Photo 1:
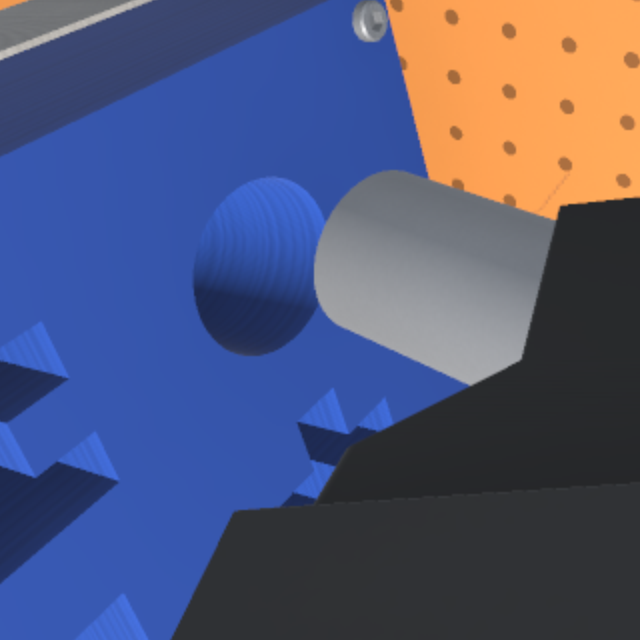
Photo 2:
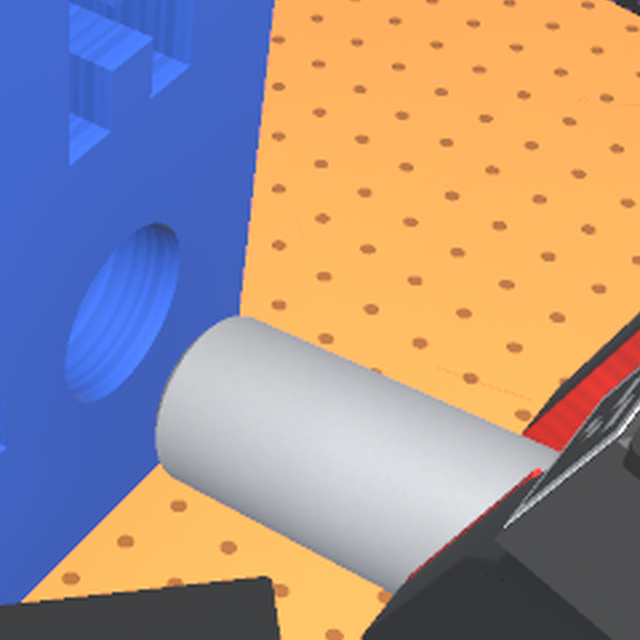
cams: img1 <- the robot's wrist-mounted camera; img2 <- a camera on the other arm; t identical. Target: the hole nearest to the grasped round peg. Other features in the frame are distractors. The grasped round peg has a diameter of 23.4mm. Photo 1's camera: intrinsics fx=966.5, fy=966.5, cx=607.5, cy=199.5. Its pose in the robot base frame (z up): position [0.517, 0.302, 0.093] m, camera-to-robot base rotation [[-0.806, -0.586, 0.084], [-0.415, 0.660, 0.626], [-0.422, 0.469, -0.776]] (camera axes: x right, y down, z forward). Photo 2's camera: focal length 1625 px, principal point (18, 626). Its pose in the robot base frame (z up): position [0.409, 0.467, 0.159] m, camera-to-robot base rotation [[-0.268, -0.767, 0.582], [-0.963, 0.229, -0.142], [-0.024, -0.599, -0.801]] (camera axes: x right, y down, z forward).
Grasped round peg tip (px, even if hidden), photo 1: (373, 248)
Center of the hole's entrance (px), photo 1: (267, 266)
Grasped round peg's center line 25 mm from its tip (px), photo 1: (510, 301)
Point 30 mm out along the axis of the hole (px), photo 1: (441, 294)
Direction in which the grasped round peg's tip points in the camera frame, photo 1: [-0.83, -0.25, 0.50]
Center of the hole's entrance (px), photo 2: (123, 314)
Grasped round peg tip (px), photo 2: (207, 396)
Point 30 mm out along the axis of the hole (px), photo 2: (317, 413)
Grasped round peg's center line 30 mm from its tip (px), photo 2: (395, 487)
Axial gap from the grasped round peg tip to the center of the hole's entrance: 14 mm
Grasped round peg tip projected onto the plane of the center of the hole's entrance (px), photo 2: (124, 352)
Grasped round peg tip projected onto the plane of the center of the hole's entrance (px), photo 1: (300, 238)
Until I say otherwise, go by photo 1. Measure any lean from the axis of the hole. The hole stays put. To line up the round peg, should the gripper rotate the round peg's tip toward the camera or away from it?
Rotate the tip 4° toward the camera.
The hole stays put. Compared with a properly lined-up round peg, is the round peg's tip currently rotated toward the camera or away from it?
The tip is rotated 4° away from the camera.
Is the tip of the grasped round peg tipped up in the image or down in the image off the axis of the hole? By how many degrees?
Up, 10 degrees
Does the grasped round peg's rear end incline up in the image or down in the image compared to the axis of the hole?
Down
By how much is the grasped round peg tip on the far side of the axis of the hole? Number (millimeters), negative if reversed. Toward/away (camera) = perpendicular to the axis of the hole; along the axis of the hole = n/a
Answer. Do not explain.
5
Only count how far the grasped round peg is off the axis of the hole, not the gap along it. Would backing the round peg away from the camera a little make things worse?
Yes
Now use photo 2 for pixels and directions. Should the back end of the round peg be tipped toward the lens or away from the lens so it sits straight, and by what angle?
Away from the lens, 11°
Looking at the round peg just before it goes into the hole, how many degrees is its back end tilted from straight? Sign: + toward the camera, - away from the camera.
+11°
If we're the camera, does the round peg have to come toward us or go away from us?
toward us
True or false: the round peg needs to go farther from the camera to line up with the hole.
False
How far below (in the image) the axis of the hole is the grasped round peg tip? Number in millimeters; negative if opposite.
4
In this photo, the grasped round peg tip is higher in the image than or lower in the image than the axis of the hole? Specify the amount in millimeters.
Lower, 4 mm
